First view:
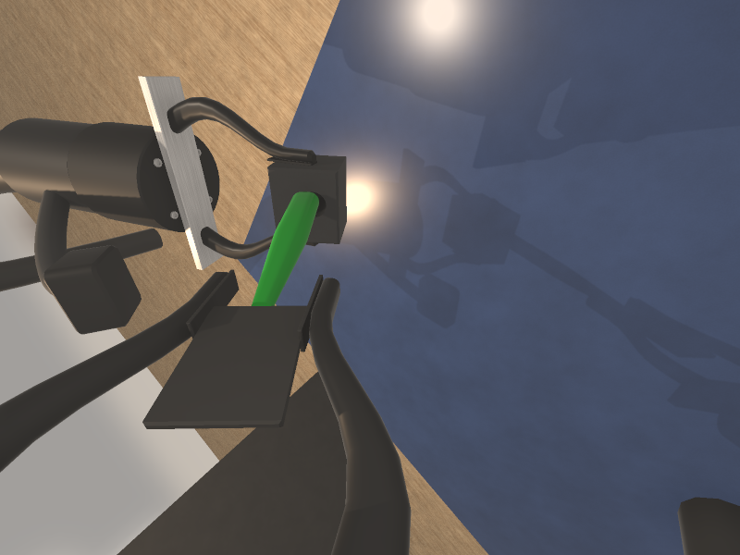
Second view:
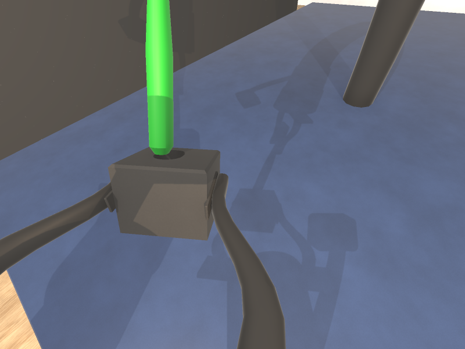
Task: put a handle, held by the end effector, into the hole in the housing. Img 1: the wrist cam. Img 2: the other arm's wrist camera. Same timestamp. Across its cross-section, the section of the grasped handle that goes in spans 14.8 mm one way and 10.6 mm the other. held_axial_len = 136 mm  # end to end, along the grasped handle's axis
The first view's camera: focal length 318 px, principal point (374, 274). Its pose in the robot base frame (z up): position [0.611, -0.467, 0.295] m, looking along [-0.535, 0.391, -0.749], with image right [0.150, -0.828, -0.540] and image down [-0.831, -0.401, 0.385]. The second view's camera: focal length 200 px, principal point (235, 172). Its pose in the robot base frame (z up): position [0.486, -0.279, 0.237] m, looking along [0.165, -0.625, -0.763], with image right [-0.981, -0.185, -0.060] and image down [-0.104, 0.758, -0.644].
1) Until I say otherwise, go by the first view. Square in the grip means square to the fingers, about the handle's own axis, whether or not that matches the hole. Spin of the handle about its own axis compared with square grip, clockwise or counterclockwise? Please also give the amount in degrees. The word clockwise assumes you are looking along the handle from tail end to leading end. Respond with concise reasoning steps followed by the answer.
Across its leading end, its midline runs from (299, 198) to (314, 198)
Square in the fingers, that would run from (299, 198) to (314, 198)
So it's rolled about 0°
So: 0°
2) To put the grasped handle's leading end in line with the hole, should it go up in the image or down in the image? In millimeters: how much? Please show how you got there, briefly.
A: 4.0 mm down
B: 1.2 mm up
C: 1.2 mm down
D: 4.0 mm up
Leading end at (306, 198), hole at (309, 204)
Gap along the axis ≈ 0.7 mm
Pushed straight in, it lands at (307, 198)
Its miss has a component of 6.7 px up in the image
Scale that way ≈ 1.69 px/mm
Offset = 6.7 / 1.69 = 4.0 mm
So: A
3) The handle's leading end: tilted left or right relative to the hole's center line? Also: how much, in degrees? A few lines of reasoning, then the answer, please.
Leading end at (306, 198)
50 mm back along its center line: (289, 240)
If it were straight, that would be at (280, 236)
The difference has a component of 8.5 px right
At about 2.24 px/mm, that's 8.5 / 2.24 = 3.8 mm
Its tail end leans asin(3.8 / 50) = 4° that way, so its leading end points left
So: 4° left
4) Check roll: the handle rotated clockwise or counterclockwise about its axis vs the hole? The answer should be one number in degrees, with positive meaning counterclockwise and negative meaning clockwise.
+1
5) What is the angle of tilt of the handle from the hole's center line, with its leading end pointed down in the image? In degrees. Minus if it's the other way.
-2
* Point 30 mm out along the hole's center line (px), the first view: (296, 225)
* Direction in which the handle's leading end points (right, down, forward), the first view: [-0.02, -0.57, 0.82]
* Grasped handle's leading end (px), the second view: (161, 153)
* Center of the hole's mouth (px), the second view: (169, 154)
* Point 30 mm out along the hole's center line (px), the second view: (165, 95)
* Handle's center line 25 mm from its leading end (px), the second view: (160, 104)
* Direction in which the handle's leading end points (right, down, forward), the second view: [-0.08, 0.96, 0.28]
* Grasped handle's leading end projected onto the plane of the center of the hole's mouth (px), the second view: (162, 154)
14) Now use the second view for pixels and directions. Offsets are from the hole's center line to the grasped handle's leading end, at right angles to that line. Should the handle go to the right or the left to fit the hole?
It should go to the right.
